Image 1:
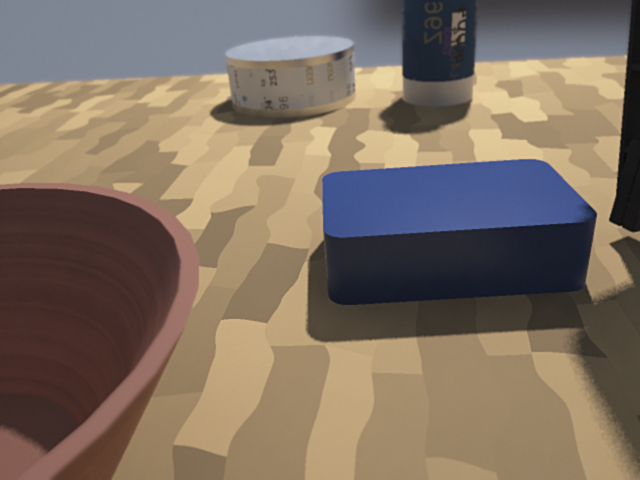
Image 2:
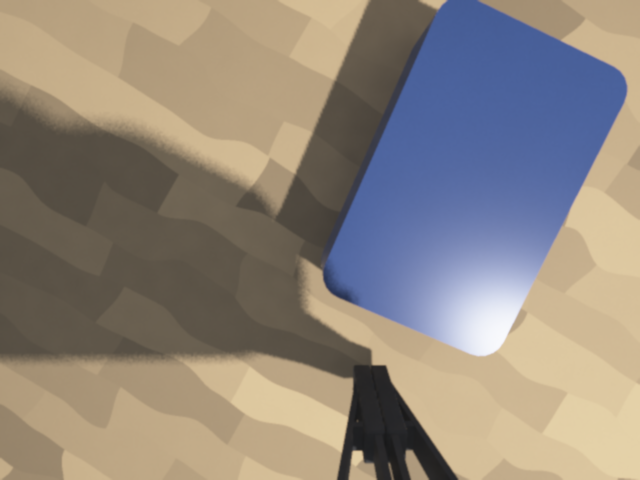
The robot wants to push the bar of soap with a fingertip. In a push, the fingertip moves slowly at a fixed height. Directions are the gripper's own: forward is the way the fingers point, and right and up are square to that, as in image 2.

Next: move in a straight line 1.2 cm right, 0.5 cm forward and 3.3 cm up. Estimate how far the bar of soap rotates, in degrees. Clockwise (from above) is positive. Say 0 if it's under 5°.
0

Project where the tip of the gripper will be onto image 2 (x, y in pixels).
[410, 273]

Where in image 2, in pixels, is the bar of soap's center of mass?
[455, 186]

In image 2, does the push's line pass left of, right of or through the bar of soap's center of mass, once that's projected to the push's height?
Through it
